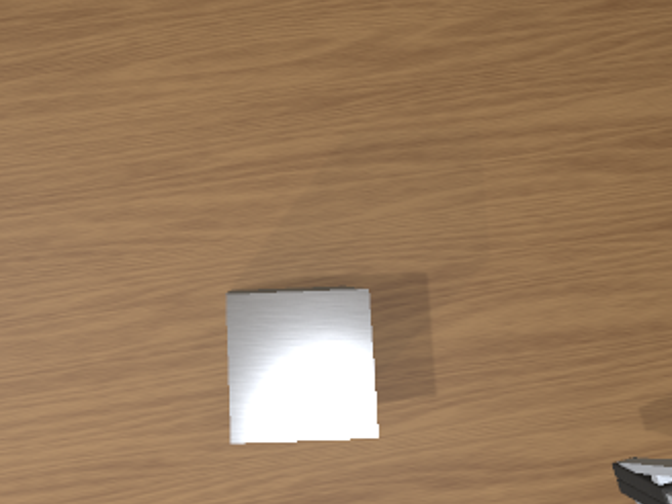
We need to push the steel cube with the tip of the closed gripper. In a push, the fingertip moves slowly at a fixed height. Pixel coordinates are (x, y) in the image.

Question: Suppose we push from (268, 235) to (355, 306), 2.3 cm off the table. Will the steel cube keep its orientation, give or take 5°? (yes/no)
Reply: no
